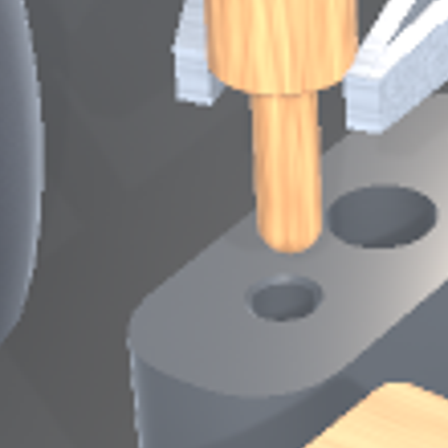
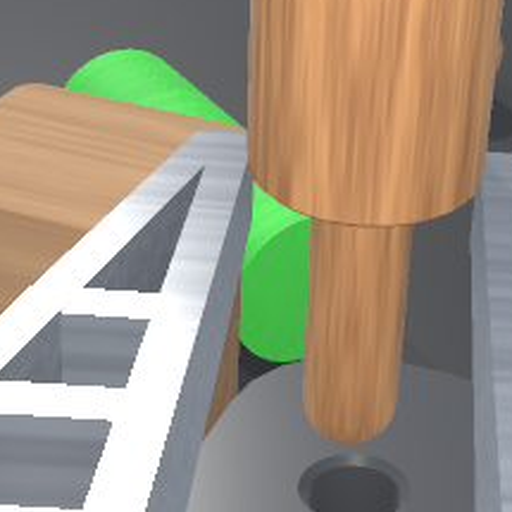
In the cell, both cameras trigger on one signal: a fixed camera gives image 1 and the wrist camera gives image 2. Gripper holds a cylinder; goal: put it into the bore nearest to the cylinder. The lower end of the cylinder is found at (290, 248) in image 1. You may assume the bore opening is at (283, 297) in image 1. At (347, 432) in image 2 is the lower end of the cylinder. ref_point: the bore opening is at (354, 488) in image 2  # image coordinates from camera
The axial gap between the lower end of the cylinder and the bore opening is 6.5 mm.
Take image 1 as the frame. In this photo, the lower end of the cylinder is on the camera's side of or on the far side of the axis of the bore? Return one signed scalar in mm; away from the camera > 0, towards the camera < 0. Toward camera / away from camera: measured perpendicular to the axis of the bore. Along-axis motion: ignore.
1

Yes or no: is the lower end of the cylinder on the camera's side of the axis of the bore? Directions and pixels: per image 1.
No

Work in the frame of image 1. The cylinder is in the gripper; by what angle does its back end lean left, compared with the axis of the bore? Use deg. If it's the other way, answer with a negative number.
-1

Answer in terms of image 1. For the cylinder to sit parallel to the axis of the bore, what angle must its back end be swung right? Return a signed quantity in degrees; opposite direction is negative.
-1

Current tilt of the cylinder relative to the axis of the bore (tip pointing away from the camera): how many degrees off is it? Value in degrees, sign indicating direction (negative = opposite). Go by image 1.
-3

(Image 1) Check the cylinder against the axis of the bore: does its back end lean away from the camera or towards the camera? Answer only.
Away
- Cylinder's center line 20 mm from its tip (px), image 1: (284, 99)
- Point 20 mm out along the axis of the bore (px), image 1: (273, 156)
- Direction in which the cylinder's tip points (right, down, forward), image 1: [-0.01, 0.80, 0.59]
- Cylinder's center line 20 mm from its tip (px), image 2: (361, 226)
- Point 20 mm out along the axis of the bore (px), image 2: (369, 285)
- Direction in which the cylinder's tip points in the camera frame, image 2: [-0.11, 0.86, 0.50]
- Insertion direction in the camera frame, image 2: [-0.11, 0.89, 0.44]
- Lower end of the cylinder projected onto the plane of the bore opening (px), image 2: (343, 495)
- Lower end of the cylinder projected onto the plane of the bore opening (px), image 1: (294, 293)

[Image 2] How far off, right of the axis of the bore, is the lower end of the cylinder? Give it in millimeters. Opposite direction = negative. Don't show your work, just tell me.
-1
